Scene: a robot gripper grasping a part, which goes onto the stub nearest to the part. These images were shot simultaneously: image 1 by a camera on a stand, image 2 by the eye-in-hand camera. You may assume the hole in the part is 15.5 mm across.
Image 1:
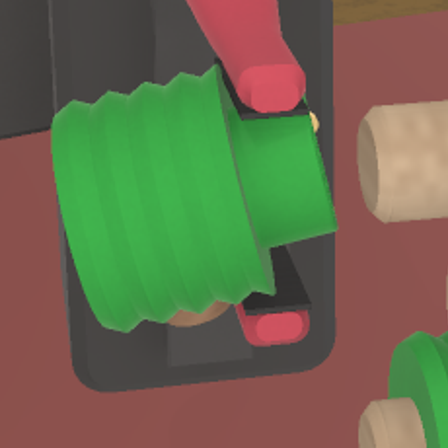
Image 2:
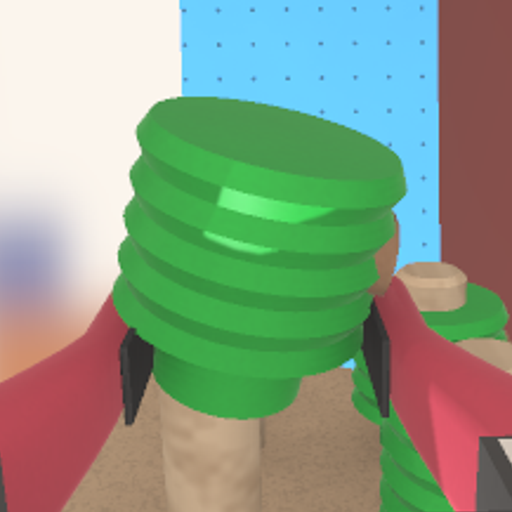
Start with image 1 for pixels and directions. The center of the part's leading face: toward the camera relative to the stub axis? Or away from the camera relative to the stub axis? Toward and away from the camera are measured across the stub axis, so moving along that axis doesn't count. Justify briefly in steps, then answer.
Image 1: leading end at (320, 159), stub at (367, 165)
Image 2: leading end at (226, 374), stub at (208, 361)
Let g be the gap along the axis, d the offset away from image 1's camera, and s the offset downward in image 1
s ≈ -1.3 mm
In image 1 it looks 6.0 mm out along the axis: 0.98 g + 0.21 d = 6.0
In image 2 it looks -1.8 mm out along the axis: 0.91 g - 0.39 d + 0.12 s = -1.8
Solving: g = 3.5 mm, d = 12.3 mm
Answer: Away

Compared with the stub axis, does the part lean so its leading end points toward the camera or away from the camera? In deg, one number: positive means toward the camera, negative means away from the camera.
12

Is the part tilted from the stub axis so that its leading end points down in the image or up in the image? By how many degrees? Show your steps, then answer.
Leading end at (320, 159)
30 mm back along its center line: (98, 215)
If it were straight, that would be at (90, 178)
The difference has a component of 38.3 px down in the image
At about 7.8 px/mm, that's 38.3 / 7.8 = 4.9 mm
Its rear end leans asin(4.9 / 30) = 9° that way, so its leading end points up in the image
Answer: 9° up
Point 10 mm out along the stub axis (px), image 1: (288, 172)
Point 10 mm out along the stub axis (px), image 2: (204, 295)
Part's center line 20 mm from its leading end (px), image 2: (257, 231)
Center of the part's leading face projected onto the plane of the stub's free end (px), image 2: (227, 399)
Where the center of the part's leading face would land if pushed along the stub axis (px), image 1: (346, 156)
